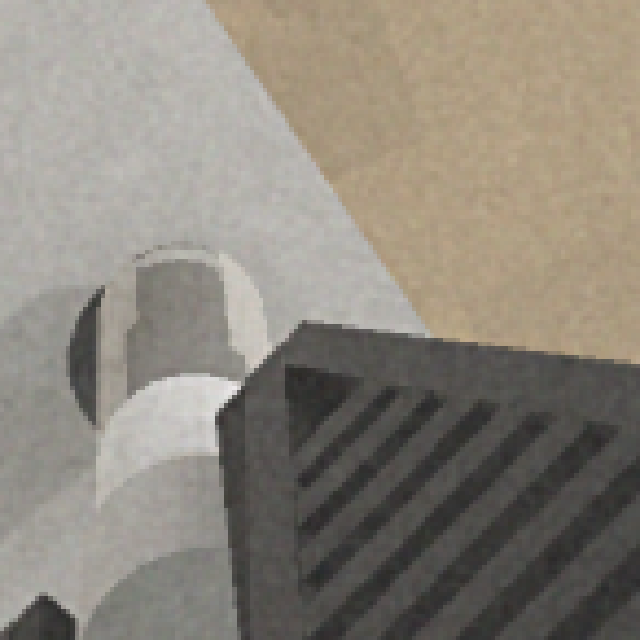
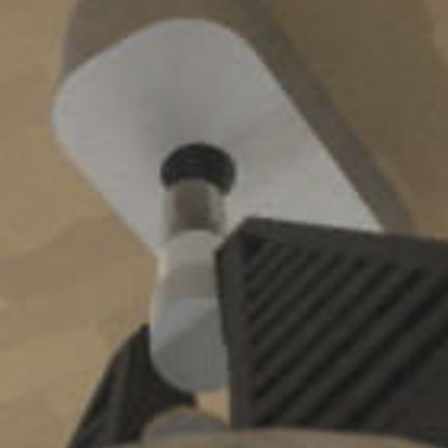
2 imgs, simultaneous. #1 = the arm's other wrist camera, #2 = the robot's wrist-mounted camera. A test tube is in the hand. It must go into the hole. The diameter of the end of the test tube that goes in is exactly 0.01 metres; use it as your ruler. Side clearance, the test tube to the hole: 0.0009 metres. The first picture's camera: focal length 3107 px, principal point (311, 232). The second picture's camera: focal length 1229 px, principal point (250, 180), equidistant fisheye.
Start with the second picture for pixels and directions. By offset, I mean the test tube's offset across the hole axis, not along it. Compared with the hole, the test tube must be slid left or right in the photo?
Right
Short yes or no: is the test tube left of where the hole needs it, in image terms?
Yes
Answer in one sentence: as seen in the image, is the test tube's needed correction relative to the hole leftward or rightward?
Its needed correction is rightward.
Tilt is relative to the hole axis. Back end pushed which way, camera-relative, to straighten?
Away from the camera.
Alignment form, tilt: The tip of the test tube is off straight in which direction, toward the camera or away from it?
The tip is off straight by 20° away from the camera.
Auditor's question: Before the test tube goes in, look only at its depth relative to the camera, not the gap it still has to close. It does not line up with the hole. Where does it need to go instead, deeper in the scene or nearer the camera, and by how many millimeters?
Nearer the camera, 2 mm
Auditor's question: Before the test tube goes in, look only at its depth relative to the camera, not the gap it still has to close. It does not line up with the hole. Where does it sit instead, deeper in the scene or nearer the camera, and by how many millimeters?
Deeper in the scene, 2 mm
